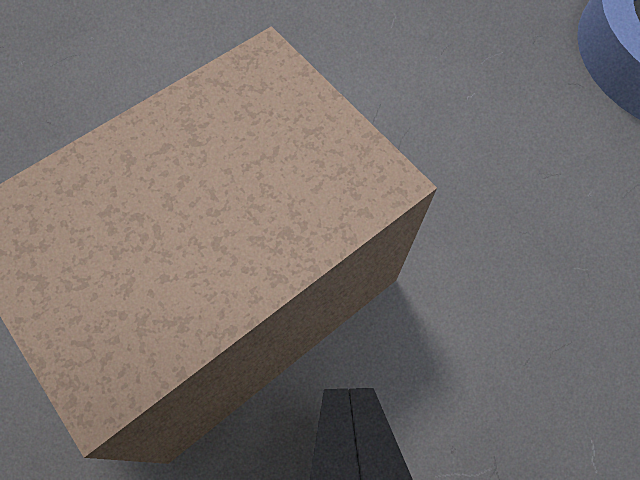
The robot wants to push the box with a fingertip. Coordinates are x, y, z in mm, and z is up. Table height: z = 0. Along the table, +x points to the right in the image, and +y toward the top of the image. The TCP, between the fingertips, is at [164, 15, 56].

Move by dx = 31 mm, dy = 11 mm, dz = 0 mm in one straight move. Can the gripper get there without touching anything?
Yes

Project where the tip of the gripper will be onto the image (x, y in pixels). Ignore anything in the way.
[462, 361]

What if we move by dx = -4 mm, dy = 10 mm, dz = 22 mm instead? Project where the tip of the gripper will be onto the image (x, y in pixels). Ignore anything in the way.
[333, 347]

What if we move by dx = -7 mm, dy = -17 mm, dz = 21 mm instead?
[321, 475]

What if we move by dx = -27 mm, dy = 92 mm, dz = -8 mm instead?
[262, 126]

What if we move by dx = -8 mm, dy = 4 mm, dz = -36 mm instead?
[316, 405]
